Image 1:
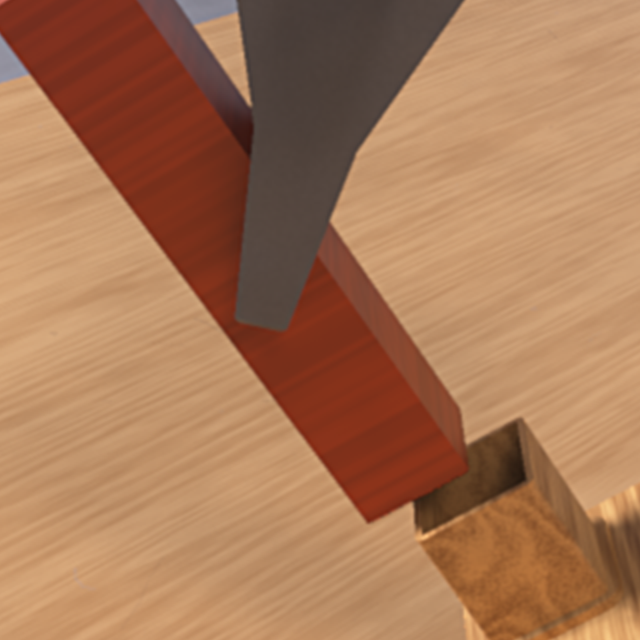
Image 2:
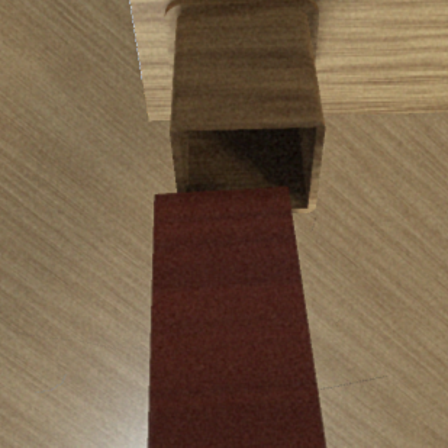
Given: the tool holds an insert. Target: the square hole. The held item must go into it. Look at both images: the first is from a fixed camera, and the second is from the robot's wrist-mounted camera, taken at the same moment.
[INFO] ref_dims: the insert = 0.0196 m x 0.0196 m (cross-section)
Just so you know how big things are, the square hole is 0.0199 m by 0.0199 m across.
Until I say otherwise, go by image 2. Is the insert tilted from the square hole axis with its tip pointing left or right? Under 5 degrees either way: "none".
none
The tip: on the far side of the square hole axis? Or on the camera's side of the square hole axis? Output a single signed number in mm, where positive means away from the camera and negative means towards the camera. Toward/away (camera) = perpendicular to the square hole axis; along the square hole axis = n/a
7.8
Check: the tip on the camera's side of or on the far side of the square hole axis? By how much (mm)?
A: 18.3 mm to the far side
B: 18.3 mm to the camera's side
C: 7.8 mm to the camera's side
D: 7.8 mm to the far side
D
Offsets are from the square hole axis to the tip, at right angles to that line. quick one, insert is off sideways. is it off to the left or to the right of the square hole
to the left
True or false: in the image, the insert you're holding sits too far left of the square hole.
True
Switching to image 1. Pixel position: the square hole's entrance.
(470, 477)
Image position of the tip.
(417, 468)
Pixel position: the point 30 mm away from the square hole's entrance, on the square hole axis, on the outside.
(376, 342)
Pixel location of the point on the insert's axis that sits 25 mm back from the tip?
(338, 359)
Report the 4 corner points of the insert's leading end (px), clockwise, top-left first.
(369, 464), (459, 415), (467, 472), (372, 522)
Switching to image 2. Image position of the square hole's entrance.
(247, 172)
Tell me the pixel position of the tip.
(222, 225)
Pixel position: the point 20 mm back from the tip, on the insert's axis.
(230, 348)
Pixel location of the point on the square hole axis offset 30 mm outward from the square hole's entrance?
(257, 365)
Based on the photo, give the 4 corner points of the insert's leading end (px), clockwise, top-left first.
(159, 193), (283, 186), (278, 253), (169, 260)
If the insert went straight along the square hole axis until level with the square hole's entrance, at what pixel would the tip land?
(222, 203)
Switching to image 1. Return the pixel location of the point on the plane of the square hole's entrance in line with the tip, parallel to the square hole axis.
(429, 486)
